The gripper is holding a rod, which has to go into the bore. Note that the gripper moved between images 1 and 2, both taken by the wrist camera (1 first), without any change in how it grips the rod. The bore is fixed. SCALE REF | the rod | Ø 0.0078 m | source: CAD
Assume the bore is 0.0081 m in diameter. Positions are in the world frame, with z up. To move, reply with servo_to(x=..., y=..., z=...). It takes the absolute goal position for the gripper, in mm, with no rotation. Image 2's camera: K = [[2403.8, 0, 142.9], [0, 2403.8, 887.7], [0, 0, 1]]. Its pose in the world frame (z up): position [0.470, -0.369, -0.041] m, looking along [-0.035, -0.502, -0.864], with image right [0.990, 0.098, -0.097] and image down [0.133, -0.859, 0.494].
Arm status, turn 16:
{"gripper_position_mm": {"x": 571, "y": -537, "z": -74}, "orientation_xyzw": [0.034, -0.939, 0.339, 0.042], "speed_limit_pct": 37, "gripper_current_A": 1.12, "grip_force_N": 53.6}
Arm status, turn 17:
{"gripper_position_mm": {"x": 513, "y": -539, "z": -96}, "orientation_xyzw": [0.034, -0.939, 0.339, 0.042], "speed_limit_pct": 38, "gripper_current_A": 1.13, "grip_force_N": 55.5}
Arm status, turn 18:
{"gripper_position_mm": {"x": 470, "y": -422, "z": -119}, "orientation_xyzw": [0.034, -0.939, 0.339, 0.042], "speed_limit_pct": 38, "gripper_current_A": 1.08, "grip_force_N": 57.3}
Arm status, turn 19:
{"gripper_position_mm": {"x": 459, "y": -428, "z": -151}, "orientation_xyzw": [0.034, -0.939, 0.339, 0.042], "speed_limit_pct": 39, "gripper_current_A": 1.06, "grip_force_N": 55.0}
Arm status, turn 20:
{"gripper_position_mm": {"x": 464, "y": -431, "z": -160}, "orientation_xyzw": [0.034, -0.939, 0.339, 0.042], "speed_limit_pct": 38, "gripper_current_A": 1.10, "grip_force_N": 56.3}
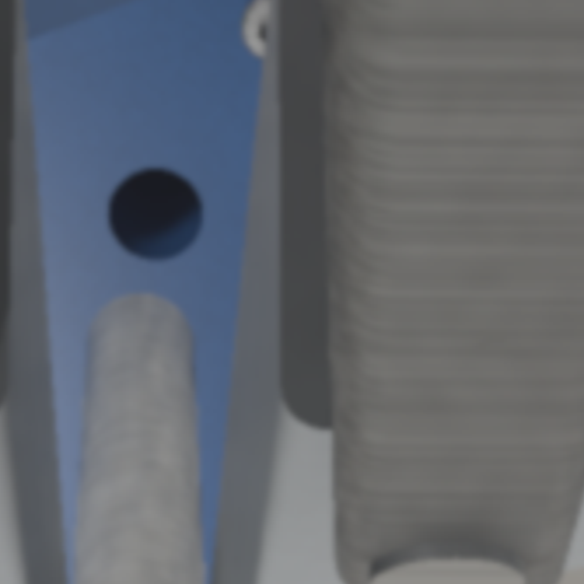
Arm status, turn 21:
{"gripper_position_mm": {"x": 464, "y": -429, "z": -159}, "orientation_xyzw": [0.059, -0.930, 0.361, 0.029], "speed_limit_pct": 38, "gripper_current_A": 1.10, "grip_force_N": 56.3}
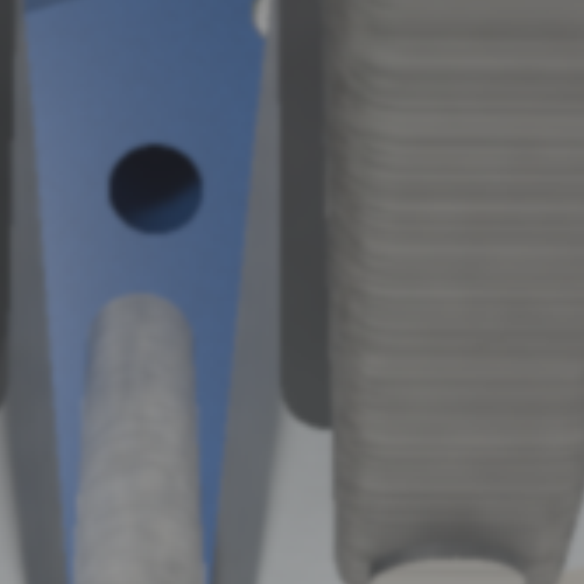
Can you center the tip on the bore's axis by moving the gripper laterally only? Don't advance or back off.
servo_to(x=464, y=-433, z=-160)
